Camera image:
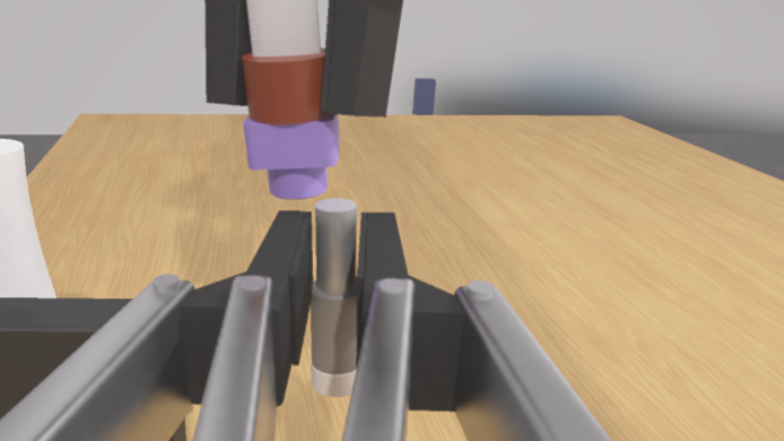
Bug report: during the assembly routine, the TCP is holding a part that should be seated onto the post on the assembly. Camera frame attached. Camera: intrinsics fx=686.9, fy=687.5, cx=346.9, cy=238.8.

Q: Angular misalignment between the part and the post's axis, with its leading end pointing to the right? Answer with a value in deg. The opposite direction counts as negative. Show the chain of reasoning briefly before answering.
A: Leading end at (298,189)
30 mm back along its center line: (287,60)
If it were straight, that would be at (295,59)
The difference has a component of 7.9 px to the left
At about 4.56 px/mm, that's 7.9 / 4.56 = 1.7 mm
Its tail end leans asin(1.7 / 30) = 3° that way, so its leading end points to the right
=> 3

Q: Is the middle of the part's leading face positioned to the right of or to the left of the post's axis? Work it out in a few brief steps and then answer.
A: Leading end at (298,189), post at (335,205)
Gap along the axis ≈ 0.6 mm
Pushed straight on, it lands at (298,192)
Its miss has a component of 37.0 px to the left
Scale that way ≈ 4.33 px/mm
Offset = 37.0 / 4.33 = 8.5 mm
=> Left

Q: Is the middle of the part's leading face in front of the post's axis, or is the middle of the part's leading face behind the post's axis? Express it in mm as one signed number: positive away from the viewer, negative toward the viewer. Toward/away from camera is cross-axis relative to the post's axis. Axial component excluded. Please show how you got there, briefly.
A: Leading end at (298,189), post at (335,205)
Gap along the axis ≈ 0.6 mm
Pushed straight on, it lands at (298,192)
Its miss has a component of 13.4 px away from the viewer
Scale that way ≈ 1.39 px/mm
Offset = 13.4 / 1.39 = 9.6 mm
=> 9.6

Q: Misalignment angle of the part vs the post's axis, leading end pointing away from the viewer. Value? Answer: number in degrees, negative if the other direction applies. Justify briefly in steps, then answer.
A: Leading end at (298,189)
30 mm back along its center line: (287,60)
If it were straight, that would be at (295,59)
The difference has a component of 0.7 px toward the viewer
At about 0.62 px/mm, that's 0.7 / 0.62 = 1.1 mm
Its tail end leans asin(1.1 / 30) = 2° that way, so its leading end points away from the viewer
=> 2

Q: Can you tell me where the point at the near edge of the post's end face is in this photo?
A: (336,212)

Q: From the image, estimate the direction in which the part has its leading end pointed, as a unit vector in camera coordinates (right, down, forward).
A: [0.05, 0.91, 0.41]

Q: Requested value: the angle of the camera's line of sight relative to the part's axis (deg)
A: 70°
